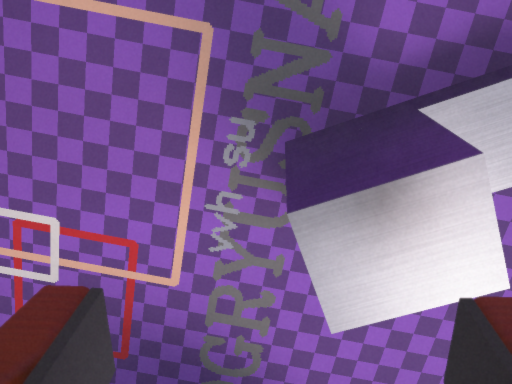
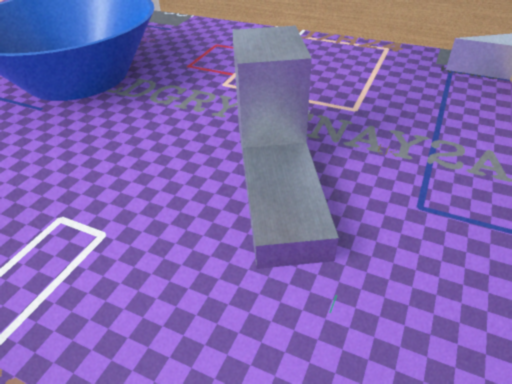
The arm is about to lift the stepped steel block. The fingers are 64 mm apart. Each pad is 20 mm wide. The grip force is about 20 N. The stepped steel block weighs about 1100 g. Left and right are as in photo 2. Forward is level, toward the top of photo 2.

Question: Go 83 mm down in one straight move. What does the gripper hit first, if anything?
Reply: The stepped steel block
